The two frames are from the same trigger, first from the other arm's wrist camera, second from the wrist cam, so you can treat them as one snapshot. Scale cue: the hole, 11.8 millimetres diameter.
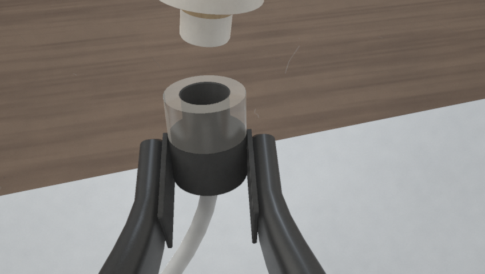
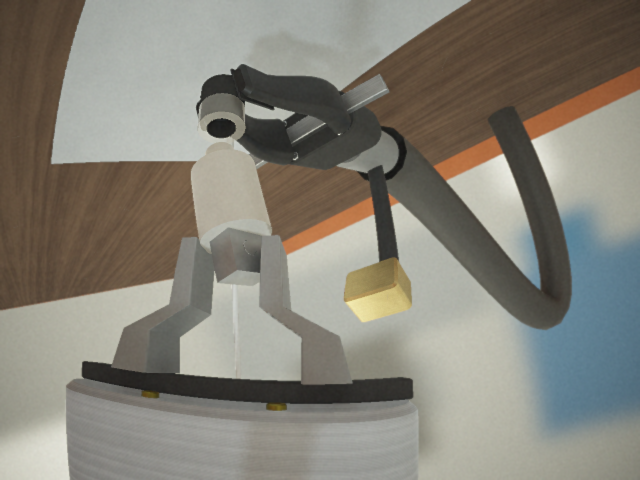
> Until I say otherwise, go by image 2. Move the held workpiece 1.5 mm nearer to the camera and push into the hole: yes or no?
No. That move goes the wrong way. Swing the held workpiece's rear end 8° to the left and 3° further from the camera, pivoting on its tip. Shift the held workpiece 1.5 mm further from the camera. Then push it straight in.
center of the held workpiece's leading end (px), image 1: [204, 36]
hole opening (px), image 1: [204, 92]
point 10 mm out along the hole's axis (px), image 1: [201, 53]
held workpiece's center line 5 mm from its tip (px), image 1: [206, 15]
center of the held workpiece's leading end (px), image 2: [219, 151]
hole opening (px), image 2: [221, 128]
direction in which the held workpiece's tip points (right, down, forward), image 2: [-0.30, -0.87, 0.39]
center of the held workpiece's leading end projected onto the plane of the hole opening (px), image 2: [220, 126]
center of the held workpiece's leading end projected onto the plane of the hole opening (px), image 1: [208, 90]

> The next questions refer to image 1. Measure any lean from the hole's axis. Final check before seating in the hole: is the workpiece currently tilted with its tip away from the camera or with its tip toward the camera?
It is tilted with its tip 4° away from the camera.

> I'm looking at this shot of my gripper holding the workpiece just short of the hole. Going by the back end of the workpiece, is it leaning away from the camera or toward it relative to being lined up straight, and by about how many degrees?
Toward the camera, 4°
